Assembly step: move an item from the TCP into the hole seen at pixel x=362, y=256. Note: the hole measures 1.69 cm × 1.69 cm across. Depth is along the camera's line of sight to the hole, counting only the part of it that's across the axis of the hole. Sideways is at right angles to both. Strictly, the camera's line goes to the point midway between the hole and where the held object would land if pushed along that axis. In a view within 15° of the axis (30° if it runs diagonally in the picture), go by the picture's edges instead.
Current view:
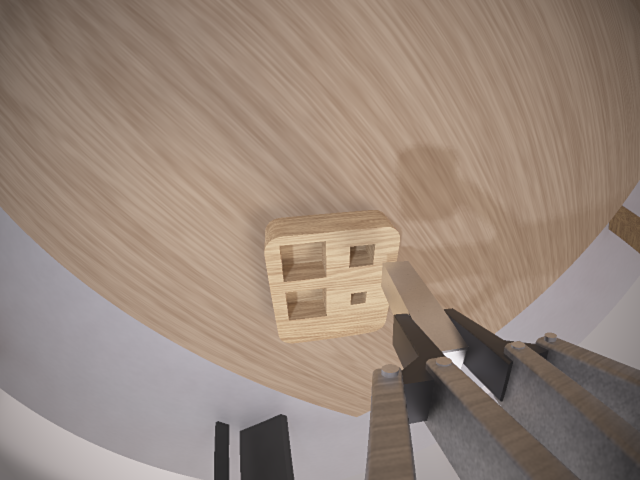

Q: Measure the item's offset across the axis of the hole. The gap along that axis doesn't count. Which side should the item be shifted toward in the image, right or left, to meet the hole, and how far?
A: Left, 12.8 mm
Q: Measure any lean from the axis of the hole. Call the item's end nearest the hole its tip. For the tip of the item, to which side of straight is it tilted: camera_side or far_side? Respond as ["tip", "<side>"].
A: ["tip", "far_side"]
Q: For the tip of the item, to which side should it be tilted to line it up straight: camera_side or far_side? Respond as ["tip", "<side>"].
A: ["tip", "camera_side"]
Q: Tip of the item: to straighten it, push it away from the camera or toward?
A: Toward
